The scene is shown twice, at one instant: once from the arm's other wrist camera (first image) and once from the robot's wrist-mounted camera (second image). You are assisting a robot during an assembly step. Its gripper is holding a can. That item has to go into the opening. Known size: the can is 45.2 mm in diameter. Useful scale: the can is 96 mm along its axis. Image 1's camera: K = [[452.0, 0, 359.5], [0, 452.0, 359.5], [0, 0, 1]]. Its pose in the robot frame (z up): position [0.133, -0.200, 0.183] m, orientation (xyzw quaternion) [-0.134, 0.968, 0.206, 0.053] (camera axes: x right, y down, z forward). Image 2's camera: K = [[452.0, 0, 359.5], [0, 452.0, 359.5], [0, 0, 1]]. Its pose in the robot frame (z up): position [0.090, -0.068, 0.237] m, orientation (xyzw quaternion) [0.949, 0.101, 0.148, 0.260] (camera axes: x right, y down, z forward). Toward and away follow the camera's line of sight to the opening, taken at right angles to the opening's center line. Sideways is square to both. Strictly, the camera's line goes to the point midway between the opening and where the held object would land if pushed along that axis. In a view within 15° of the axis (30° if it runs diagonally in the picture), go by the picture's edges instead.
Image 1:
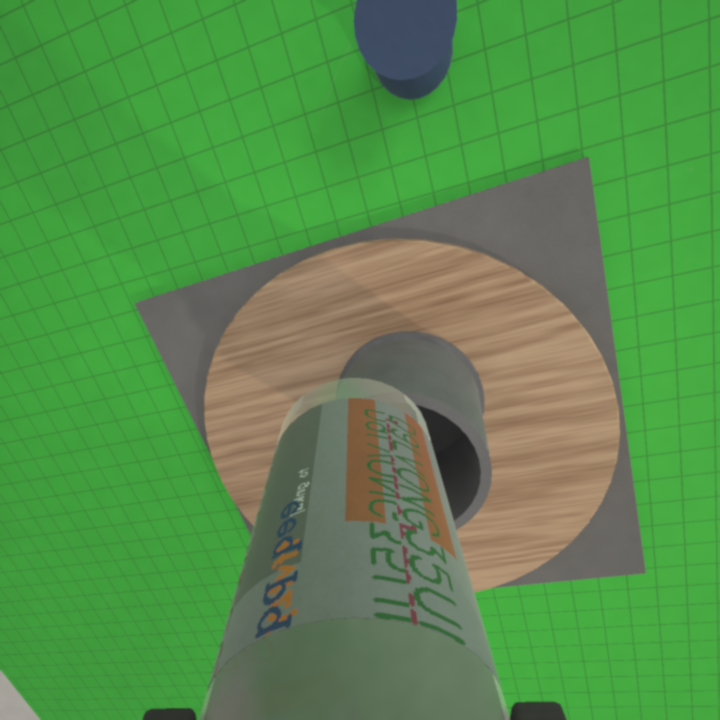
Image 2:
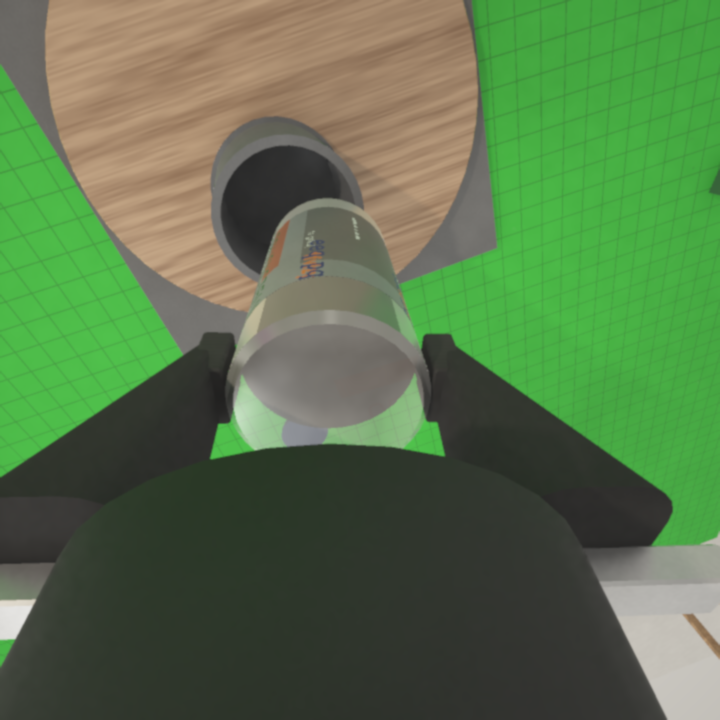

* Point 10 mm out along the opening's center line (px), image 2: (293, 226)
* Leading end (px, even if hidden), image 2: (328, 256)
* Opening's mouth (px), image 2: (290, 218)
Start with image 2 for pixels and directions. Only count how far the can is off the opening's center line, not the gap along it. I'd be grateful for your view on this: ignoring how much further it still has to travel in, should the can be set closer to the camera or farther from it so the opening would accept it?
closer
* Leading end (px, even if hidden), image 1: (354, 441)
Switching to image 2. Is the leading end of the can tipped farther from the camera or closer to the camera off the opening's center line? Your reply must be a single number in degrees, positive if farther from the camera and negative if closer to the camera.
4
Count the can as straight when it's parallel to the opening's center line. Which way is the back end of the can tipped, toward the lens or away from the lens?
Toward the lens
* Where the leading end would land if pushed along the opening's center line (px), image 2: (326, 251)
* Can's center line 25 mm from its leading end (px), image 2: (329, 280)
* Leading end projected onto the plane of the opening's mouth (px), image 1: (357, 432)
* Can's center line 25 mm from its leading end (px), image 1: (354, 495)
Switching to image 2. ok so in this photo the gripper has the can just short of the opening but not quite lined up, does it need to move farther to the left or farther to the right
farther to the left
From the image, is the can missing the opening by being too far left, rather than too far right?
No
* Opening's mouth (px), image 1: (399, 472)
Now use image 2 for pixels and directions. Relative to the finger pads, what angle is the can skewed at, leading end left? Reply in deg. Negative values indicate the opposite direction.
0
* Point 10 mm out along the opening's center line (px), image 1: (397, 492)
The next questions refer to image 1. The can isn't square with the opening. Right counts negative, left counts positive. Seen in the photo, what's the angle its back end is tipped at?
-10°
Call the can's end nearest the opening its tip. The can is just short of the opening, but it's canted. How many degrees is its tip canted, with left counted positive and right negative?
+10°
